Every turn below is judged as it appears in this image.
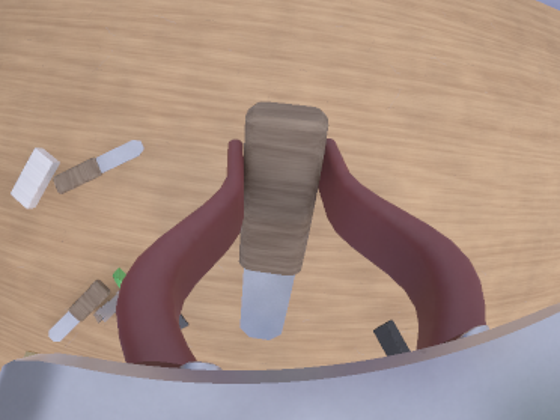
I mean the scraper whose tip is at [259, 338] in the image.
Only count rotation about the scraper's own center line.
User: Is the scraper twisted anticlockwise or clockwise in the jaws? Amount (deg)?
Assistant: Clockwise, 11.7°

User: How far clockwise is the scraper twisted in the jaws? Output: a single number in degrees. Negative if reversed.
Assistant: 11.7
